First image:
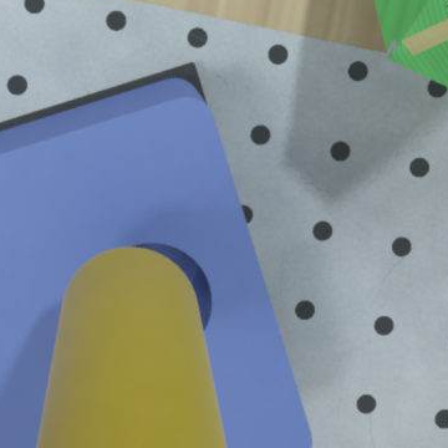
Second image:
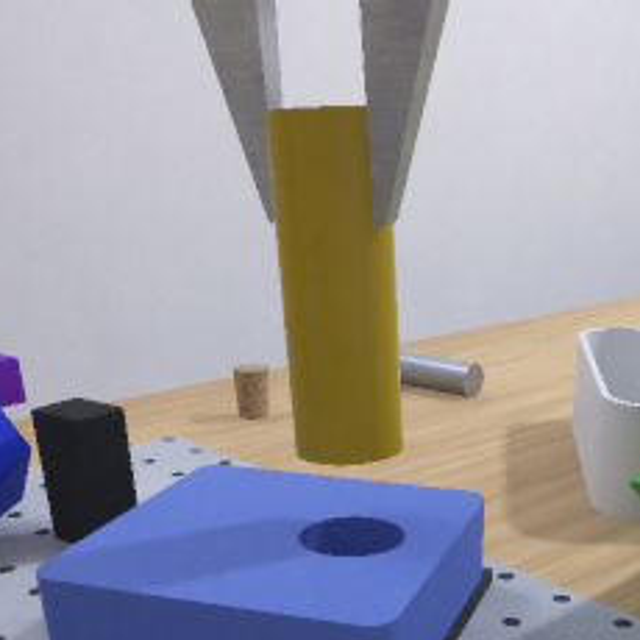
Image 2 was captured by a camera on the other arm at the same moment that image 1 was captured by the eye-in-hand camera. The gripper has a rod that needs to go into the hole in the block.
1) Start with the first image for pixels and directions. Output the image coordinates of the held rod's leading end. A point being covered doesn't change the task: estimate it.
[130, 314]

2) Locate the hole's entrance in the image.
[151, 303]

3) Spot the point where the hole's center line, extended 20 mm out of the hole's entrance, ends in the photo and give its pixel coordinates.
[158, 348]

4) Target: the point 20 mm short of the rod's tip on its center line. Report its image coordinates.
[130, 369]

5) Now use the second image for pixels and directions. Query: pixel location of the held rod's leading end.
[349, 450]

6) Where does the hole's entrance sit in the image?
[352, 535]

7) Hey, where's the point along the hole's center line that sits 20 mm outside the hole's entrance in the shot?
[349, 464]

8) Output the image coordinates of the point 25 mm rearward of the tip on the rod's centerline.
[343, 355]

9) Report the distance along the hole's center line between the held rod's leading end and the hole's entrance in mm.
21.0 mm

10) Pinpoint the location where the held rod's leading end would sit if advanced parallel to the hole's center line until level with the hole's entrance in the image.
[352, 522]

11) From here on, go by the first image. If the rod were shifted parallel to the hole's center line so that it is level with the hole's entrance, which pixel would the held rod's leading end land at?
[125, 271]

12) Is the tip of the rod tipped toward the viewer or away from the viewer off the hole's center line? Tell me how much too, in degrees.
0°

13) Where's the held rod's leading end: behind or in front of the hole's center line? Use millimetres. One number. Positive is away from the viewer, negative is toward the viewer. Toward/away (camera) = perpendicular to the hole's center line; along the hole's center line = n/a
-8.6

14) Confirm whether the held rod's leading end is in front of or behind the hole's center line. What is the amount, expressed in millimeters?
8.6 mm in front

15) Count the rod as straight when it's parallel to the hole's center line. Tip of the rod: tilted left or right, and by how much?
Right by 3°

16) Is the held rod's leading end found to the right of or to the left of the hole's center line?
Left
